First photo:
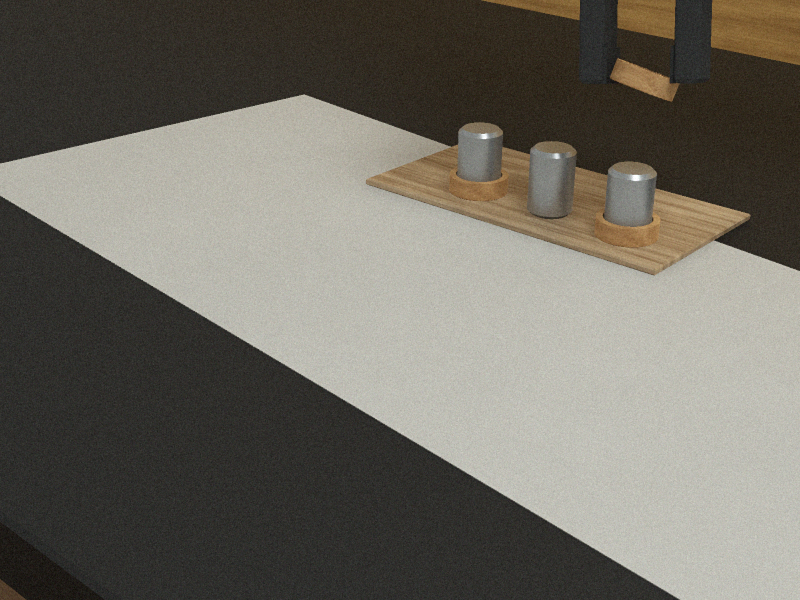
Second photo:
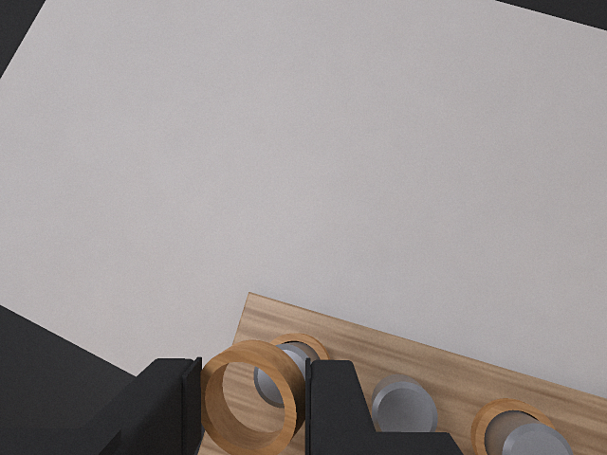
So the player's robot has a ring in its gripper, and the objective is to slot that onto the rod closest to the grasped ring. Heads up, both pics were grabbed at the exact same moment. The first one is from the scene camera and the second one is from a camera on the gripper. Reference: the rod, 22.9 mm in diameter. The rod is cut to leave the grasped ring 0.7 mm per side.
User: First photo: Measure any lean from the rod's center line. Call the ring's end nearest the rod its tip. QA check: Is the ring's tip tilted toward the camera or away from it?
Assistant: The tip is tilted 14° toward the camera.
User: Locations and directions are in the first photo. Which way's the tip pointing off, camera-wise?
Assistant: Toward the camera.
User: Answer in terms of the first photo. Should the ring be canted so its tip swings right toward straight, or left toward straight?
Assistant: Right
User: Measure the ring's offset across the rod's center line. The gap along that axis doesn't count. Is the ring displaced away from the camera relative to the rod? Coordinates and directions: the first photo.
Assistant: Yes
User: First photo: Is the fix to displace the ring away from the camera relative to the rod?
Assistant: No
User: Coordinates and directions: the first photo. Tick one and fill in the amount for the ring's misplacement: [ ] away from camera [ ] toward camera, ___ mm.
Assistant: Away from camera, 0.9 mm
